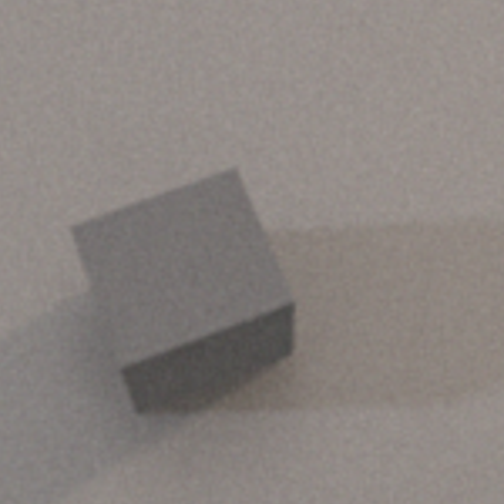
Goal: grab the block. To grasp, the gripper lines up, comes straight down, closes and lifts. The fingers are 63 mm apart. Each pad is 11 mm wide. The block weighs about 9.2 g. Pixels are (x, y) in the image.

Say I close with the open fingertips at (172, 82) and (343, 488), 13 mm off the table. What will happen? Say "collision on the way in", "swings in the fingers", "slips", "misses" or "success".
success
